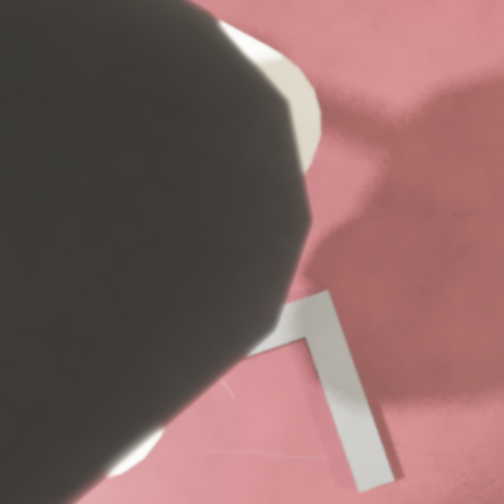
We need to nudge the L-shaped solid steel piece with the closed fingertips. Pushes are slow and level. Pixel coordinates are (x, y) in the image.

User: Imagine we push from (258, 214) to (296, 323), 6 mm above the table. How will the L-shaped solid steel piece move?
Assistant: It slides along with almost no turn.
